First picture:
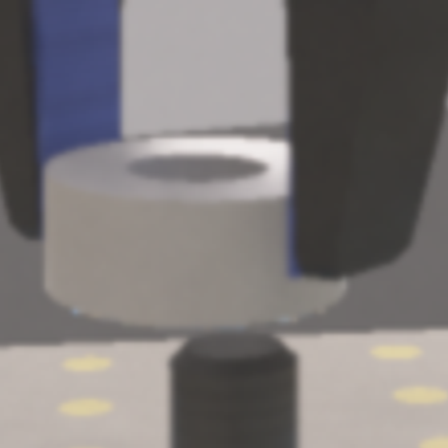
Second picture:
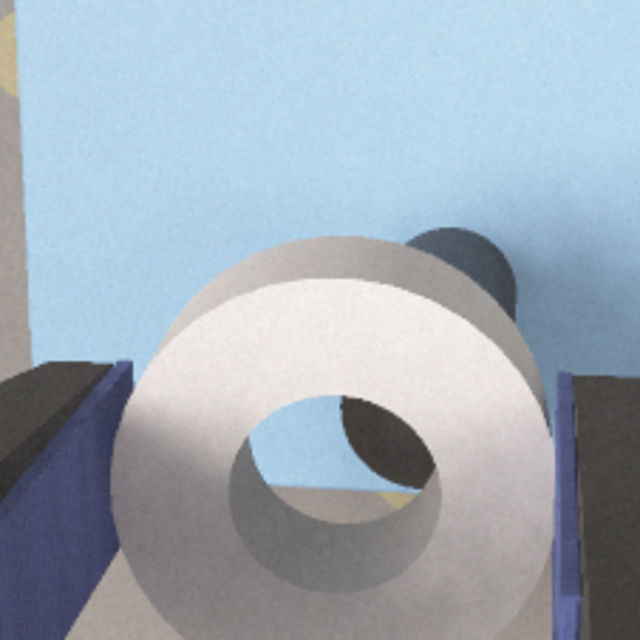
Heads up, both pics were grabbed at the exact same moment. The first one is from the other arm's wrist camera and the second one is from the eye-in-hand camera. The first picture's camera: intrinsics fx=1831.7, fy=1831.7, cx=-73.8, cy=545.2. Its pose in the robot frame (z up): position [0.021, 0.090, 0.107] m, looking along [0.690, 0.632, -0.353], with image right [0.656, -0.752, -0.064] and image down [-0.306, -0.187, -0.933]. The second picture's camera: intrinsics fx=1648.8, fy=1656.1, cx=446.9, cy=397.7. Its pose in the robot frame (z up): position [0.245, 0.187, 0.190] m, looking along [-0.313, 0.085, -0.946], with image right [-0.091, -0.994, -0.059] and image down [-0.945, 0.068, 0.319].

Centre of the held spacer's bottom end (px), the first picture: [193, 287]
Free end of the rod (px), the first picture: [233, 344]
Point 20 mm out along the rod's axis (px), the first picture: [232, 171]
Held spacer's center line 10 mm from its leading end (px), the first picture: [196, 202]
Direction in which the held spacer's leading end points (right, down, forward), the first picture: [0.03, 0.92, 0.39]
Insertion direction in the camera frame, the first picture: [0.06, 0.93, 0.35]
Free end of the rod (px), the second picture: [422, 417]
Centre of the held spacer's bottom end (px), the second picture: [345, 434]
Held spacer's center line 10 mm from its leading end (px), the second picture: [338, 477]
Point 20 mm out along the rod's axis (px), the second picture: [403, 503]
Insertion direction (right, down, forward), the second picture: [0.06, -0.32, 0.95]
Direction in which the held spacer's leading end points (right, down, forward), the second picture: [0.00, -0.32, 0.95]
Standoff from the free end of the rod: 6.0 mm
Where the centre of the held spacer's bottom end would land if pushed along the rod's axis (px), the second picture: [353, 411]
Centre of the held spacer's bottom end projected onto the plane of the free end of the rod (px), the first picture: [193, 336]
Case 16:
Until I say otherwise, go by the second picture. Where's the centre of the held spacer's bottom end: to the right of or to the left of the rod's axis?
Left
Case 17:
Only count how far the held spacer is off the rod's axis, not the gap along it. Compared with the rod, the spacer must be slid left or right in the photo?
Right
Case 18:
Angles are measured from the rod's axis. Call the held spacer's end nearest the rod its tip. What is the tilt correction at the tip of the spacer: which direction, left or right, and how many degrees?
Right, 3.2°
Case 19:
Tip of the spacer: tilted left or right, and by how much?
Left by 3.2°
